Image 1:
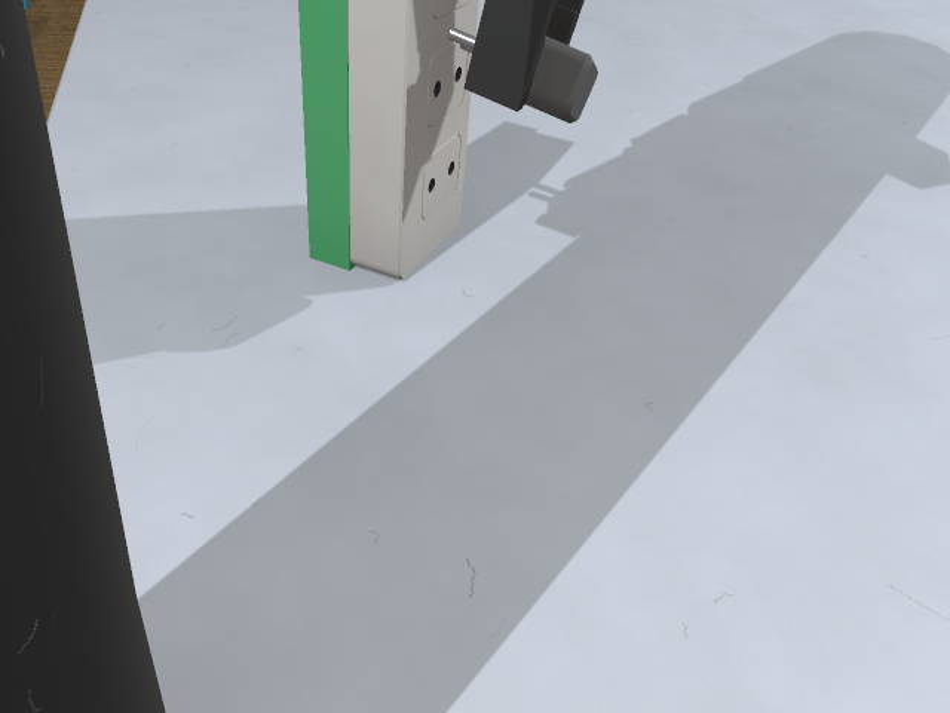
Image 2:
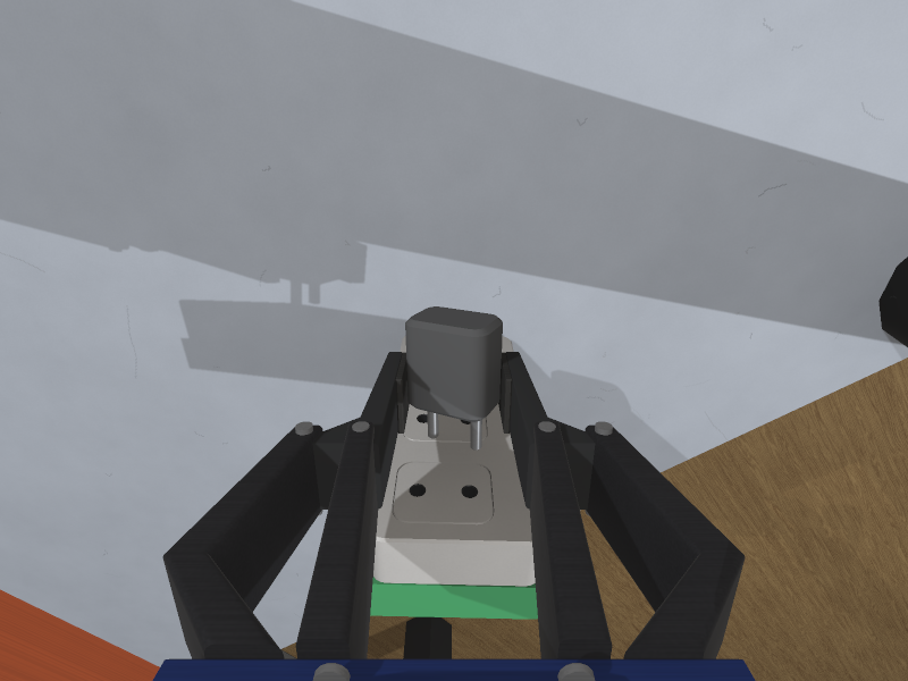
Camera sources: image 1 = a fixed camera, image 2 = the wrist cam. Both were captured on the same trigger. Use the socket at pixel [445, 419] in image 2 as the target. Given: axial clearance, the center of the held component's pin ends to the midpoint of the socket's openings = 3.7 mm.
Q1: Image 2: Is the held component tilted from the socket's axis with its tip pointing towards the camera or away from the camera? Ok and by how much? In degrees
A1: Towards, 10°
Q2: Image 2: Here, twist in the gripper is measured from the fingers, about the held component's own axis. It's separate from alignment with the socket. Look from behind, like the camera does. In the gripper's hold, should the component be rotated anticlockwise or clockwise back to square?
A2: It should be rotated anticlockwise by 26 degrees.
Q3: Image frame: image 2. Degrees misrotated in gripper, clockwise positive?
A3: +26°
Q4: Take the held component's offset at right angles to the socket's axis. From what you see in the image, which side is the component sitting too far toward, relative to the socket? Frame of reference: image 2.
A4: The right
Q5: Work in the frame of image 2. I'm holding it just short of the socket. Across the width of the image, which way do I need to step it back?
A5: To the left.
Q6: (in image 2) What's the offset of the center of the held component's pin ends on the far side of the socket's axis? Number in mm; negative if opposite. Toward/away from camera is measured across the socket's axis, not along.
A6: -18
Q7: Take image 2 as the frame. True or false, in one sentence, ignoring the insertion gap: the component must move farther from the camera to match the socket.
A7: True, it must move farther from the camera.
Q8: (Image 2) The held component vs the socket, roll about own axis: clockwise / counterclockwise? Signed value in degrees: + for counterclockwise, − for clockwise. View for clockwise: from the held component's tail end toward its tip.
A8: -26
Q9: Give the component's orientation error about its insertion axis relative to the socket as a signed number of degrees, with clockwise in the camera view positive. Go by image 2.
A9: 26°
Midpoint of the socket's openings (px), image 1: (448, 81)
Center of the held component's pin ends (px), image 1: (456, 37)
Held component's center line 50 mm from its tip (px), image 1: (578, 90)
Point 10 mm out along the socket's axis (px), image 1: (471, 87)
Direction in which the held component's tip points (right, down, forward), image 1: [-0.90, -0.43, 0.12]
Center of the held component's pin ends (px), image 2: (454, 441)
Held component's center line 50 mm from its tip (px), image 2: (454, 323)
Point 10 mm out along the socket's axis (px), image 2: (446, 400)
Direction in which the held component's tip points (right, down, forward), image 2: [0.00, 0.94, 0.35]
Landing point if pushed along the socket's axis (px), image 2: (453, 448)
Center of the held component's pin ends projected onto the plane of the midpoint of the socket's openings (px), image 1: (447, 35)
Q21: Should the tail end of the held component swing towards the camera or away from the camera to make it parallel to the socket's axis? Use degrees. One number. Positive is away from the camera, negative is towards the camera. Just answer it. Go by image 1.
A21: -5
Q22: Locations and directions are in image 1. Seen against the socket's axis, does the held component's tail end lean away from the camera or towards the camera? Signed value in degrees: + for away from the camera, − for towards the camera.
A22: 5
